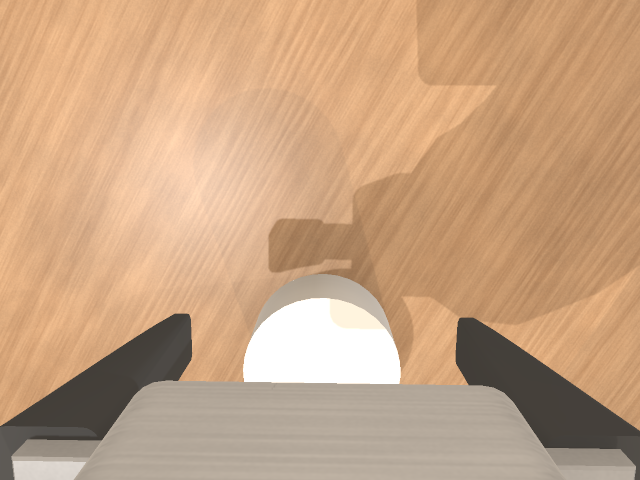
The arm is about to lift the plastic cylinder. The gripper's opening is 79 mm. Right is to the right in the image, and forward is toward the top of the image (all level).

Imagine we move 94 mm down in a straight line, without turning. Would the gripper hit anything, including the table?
Yes
